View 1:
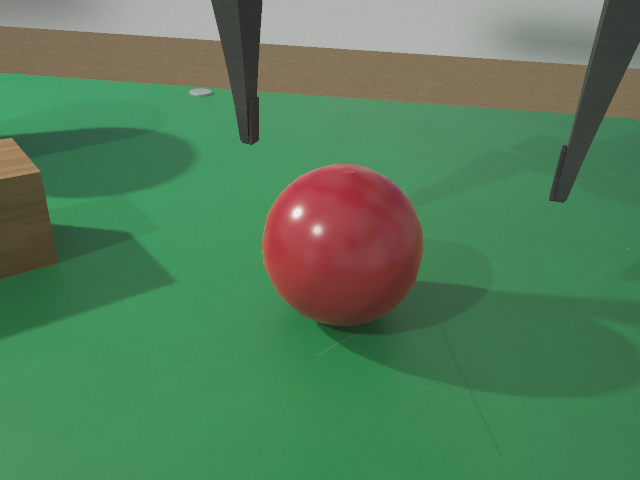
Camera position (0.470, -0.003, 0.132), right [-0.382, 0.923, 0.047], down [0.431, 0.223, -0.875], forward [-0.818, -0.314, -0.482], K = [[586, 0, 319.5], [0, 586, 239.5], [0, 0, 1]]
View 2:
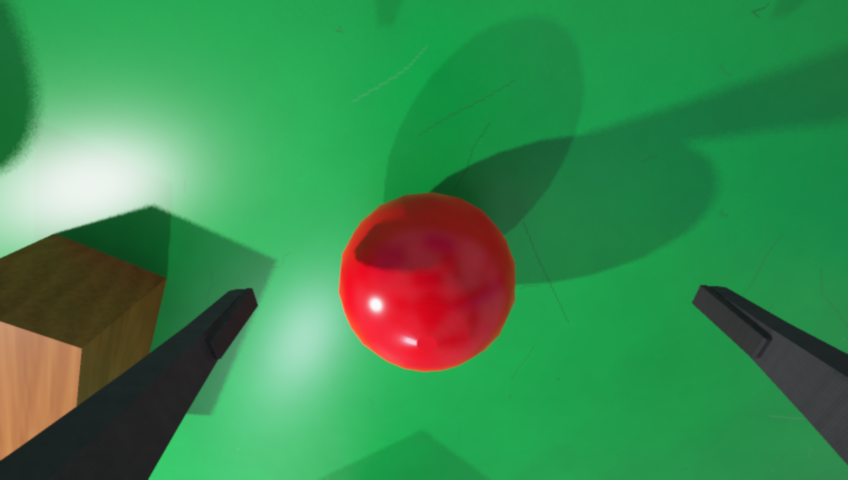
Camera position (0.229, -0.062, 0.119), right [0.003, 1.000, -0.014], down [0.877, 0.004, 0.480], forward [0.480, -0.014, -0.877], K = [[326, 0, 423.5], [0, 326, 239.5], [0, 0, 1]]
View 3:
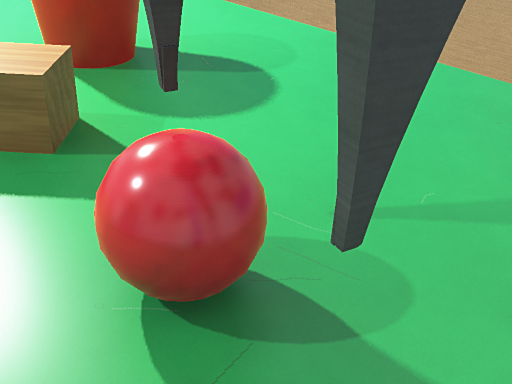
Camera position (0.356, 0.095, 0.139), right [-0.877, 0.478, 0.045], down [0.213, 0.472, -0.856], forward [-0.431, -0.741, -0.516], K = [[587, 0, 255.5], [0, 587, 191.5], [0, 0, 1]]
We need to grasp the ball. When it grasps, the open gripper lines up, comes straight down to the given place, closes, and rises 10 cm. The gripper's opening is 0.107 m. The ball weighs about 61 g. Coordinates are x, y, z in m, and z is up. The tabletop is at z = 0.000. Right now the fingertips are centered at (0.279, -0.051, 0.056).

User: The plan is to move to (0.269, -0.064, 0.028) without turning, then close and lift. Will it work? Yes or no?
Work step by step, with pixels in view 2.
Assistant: Open fingertips: (247, 213) and (597, 209)
Their height above the table: 0.028 m
Way in: clear.
The fingers overlap it by 0.020 m from their tips.
They meet a corner or a slope.
That's too steep for friction to hold.
Answer: No

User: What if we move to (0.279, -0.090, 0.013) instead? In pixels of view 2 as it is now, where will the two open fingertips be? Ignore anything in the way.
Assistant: (202, 222) and (498, 218)

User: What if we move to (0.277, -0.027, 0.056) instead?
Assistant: (350, 291) and (798, 288)

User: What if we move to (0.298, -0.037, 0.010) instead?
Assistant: (355, 261) and (627, 259)

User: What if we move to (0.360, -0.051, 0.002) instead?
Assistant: (344, 356) and (555, 356)
